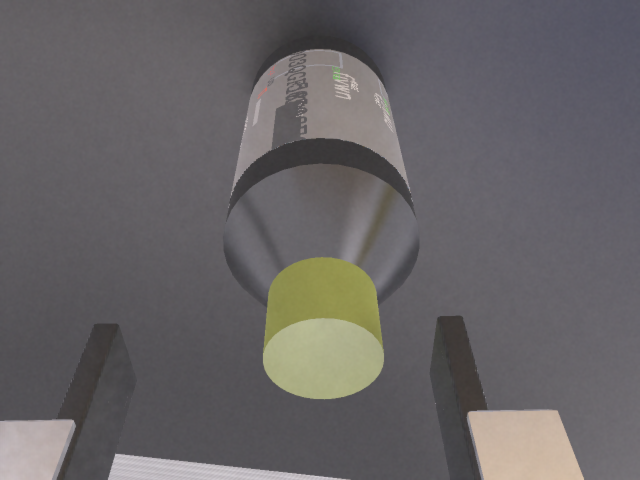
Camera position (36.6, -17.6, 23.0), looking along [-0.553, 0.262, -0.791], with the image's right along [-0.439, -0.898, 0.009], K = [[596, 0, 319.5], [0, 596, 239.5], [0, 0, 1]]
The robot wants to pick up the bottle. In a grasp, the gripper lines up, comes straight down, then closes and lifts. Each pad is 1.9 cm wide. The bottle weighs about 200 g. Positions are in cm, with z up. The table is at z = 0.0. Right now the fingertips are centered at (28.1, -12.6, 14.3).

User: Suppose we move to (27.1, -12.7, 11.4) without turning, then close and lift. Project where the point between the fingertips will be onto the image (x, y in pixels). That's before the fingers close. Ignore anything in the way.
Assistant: (310, 288)

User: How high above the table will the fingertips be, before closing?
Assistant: 11.4 cm

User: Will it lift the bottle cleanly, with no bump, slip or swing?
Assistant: Yes
